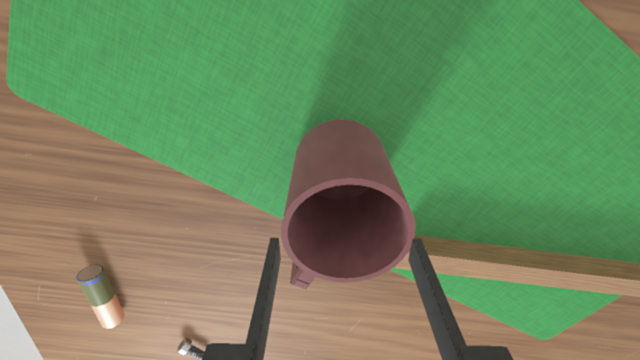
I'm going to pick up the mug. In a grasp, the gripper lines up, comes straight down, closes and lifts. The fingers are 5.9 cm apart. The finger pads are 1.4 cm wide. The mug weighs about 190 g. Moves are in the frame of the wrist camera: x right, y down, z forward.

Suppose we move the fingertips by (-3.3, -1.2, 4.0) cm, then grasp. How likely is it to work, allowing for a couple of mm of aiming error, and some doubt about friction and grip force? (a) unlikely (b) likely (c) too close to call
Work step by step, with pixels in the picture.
Open fingertips: (234, 212) and (333, 213)
Their height above the table: 6.4 cm
Way in: clear.
The fingers overlap it by 2.1 cm from their tips.
Width at the pads: 0.5 cm
Once gripped, the pads press on it about 5° from head-on.
Weight: about 190 g
Center of mass: (337, 195), 3.0 cm horizontally from the middle of where it's gripped
The pads can hold that.
Answer: b
